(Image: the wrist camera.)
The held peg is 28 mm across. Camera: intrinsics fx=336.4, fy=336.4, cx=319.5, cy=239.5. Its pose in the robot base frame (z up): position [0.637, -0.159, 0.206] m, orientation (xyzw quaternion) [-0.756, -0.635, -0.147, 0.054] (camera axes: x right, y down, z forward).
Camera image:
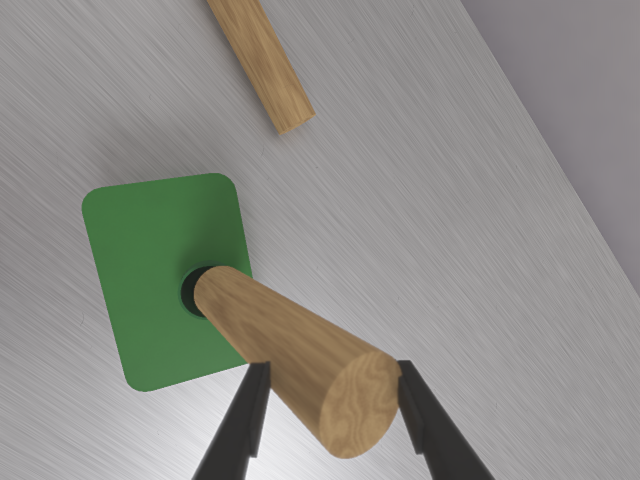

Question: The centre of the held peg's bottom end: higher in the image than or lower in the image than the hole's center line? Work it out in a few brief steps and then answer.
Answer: Tip at (220, 291), hole at (208, 292)
Gap along the axis ≈ 5.2 mm
Pushed straight in, it lands at (220, 289)
Its miss has a component of 2.1 px up in the image
Scale that way ≈ 1.79 px/mm
Offset = 2.1 / 1.79 = 1.2 mm
Answer: Higher
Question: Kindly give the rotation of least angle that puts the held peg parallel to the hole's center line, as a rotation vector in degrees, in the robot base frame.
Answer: [17, -5, 0]
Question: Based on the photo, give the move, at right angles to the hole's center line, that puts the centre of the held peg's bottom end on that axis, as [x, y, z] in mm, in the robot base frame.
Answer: [0.2, -6.4, 0.0]
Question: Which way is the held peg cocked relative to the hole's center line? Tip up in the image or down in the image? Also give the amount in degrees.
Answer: 2° up
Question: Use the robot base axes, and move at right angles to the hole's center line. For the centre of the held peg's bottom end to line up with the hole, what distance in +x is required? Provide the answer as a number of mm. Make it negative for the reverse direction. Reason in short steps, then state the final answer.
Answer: Move right ≈ -6.3 mm, along [0.16, 0.99, 0.00]
Move down in the image ≈ 1.2 mm, along [0.99, -0.16, 0.00]
x: -6.3 × 0.16 + 1.2 × 0.99 = 0.2 mm
Answer: +0.2
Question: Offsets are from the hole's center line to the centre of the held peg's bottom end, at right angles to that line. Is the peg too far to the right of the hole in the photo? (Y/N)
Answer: Y
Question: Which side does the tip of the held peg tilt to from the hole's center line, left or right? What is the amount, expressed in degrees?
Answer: 17° left
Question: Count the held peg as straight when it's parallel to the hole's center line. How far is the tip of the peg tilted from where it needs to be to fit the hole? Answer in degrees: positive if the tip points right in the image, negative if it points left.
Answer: -17°
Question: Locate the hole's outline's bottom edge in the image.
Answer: (209, 317)
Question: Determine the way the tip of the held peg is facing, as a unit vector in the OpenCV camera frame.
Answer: [-0.56, -0.13, 0.82]
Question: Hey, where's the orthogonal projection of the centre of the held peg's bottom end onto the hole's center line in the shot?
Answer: (208, 294)
